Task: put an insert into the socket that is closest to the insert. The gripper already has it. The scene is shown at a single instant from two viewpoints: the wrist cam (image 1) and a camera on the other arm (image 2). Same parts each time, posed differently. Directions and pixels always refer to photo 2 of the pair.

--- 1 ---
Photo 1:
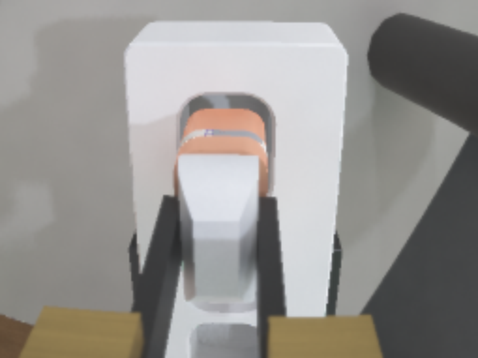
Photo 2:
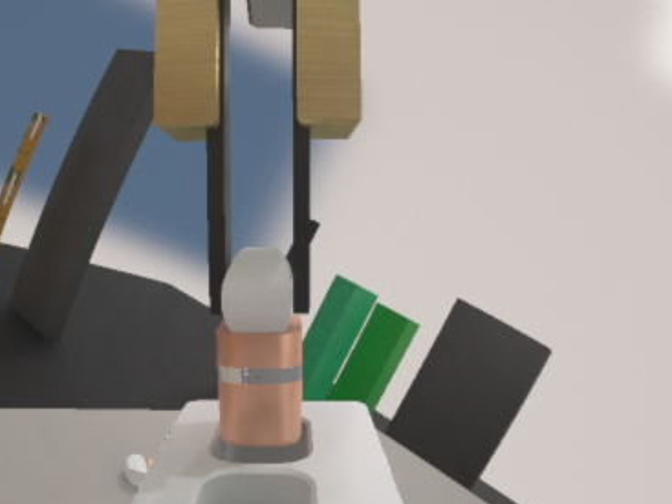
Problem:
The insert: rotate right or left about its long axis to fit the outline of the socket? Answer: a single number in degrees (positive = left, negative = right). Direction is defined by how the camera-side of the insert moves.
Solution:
0.0
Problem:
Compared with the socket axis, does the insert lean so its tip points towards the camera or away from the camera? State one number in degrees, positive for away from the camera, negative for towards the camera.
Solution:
0.0
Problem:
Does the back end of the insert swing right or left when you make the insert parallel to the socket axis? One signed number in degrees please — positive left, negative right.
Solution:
0.0
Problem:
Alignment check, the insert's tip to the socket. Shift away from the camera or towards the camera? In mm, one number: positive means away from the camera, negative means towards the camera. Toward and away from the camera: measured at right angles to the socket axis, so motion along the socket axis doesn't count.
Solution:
0.0
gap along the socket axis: 2.8 mm

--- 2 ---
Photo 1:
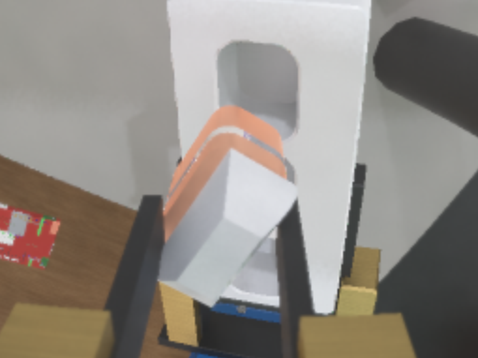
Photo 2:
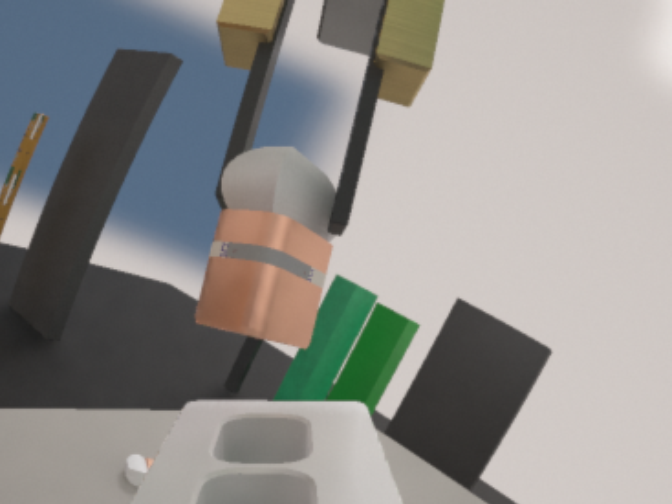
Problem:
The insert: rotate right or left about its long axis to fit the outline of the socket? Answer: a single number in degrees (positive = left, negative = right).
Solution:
-31.9
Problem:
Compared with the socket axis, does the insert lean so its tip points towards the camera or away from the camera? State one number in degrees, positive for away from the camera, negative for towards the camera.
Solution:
-12.2
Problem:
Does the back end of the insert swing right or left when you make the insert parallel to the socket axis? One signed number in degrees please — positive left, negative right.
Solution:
14.0
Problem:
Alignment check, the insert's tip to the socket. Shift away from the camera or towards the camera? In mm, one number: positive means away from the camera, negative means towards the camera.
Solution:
3.6
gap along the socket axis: 27.8 mm
